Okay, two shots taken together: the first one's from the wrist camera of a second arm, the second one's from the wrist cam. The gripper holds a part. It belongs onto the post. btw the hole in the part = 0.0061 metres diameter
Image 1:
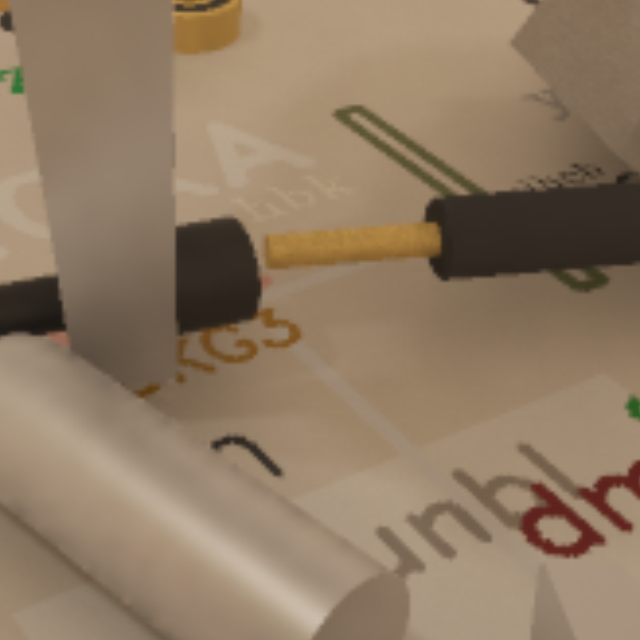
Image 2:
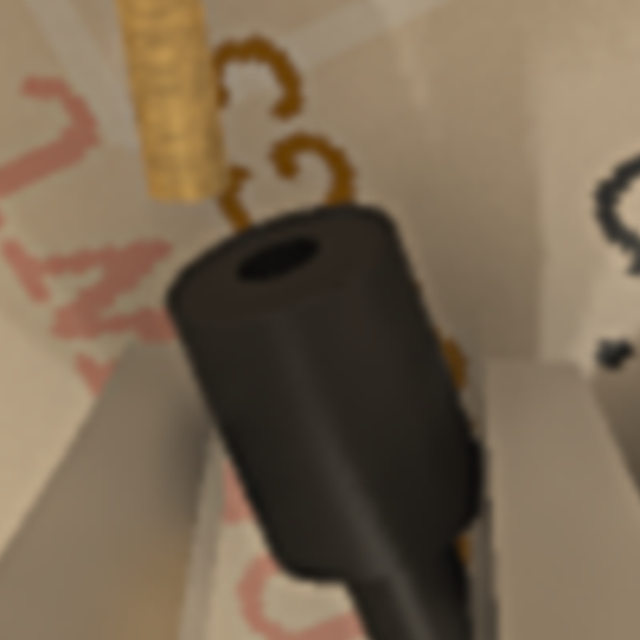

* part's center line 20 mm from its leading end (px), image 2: [374, 501]
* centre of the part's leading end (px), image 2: [278, 259]
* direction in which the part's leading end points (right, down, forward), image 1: [0.94, -0.12, 0.33]
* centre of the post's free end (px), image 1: [267, 252]
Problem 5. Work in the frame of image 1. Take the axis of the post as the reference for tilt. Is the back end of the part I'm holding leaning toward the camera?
Yes.
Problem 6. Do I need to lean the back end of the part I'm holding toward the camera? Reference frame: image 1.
No.
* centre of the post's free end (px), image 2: [189, 185]
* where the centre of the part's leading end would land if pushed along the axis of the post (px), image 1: [274, 265]
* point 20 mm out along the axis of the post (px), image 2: [233, 440]
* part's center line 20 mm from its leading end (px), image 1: [120, 290]
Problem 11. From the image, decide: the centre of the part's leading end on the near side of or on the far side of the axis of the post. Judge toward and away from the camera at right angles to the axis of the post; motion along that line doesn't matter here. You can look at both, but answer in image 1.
near side
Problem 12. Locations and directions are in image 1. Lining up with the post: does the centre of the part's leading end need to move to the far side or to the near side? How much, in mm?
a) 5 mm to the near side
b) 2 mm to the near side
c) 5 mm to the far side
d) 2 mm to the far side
c
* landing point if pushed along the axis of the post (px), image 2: [266, 184]
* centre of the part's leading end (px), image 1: [239, 268]
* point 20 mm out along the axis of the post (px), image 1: [144, 262]
